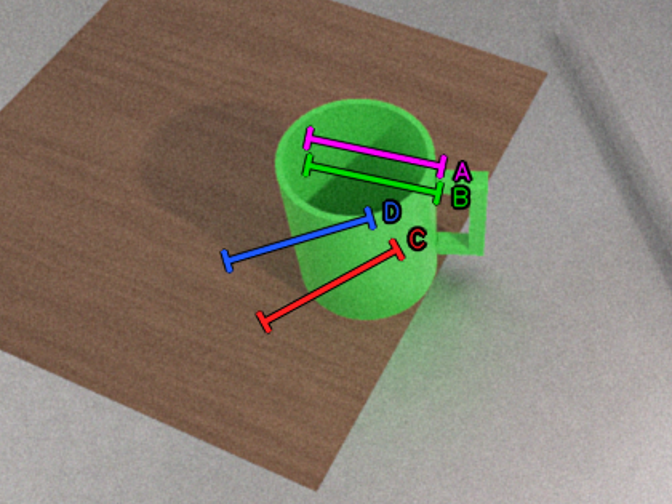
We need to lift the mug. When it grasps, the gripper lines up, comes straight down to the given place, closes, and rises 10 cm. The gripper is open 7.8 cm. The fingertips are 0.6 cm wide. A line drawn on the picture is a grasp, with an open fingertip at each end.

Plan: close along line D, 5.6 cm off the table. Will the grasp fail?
No.
